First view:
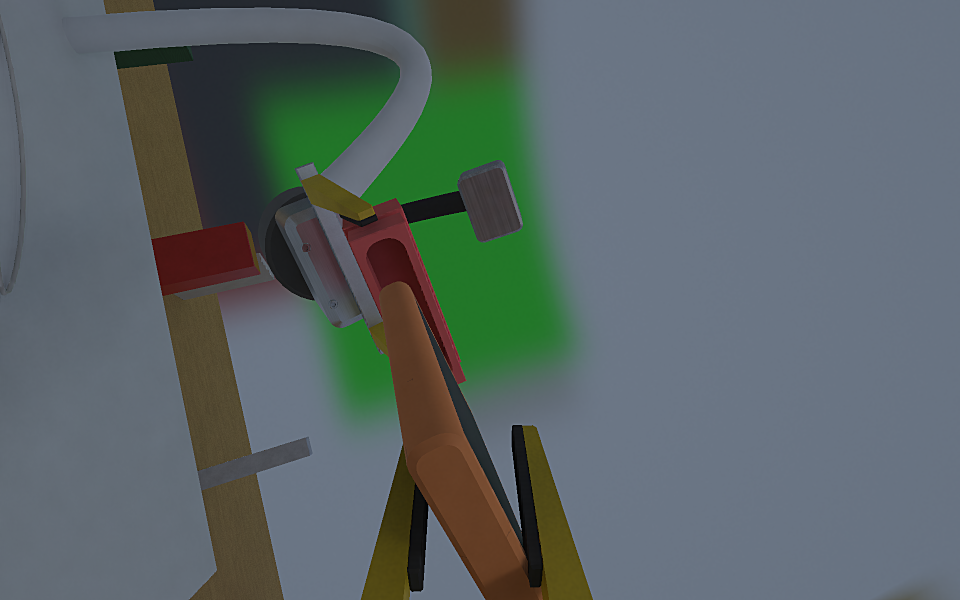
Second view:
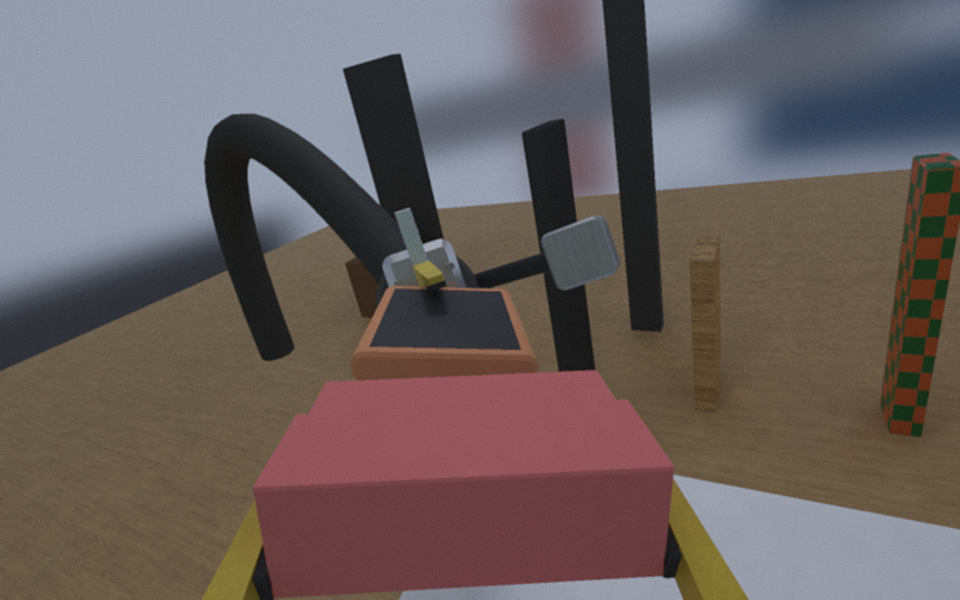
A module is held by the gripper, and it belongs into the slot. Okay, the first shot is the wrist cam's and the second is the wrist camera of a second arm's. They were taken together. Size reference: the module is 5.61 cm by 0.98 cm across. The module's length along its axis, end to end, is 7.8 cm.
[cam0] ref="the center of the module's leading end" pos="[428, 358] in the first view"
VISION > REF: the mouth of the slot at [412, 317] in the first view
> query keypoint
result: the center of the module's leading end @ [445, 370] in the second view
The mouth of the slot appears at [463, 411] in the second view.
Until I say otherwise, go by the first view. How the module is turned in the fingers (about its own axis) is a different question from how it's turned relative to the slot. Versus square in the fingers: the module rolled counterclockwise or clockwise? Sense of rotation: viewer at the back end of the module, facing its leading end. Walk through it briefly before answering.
Across its leading end, its midline runs from [417, 363] to [438, 353]
Square in the fingers, that would run from [416, 360] to [439, 357]
So it's rolled about 21° counterclockwise
Answer: counterclockwise
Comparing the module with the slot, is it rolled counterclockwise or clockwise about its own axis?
counterclockwise
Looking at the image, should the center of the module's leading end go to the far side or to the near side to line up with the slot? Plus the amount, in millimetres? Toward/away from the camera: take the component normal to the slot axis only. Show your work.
The first view: leading end at [428, 358], slot at [412, 317]
The second view: leading end at [445, 370], slot at [463, 411]
Let g be the gap along the axis, d the offset away from the first view's camera, and s the offset to the right in the first view
s ≈ 0.5 mm
In the first view it looks 13.9 mm out along the axis: 0.39 g + 0.92 d = 13.9
In the second view it looks 12.2 mm out along the axis: 0.5 g - 0.05 d + 0.87 s = 12.2
Solving: g = 24.0 mm, d = 4.9 mm
Answer: 4.9 mm to the near side
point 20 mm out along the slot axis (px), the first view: [420, 340]
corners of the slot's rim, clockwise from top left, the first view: [360, 248], [399, 233], [456, 377], [423, 392]
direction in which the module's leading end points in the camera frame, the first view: [-0.23, -0.33, 0.92]
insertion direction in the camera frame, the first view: [-0.24, -0.33, 0.91]
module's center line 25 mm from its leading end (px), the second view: [446, 339]
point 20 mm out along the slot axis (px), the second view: [462, 376]
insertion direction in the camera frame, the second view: [0.04, 0.28, -0.96]
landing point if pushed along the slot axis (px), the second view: [443, 411]
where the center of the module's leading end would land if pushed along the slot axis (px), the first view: [417, 329]
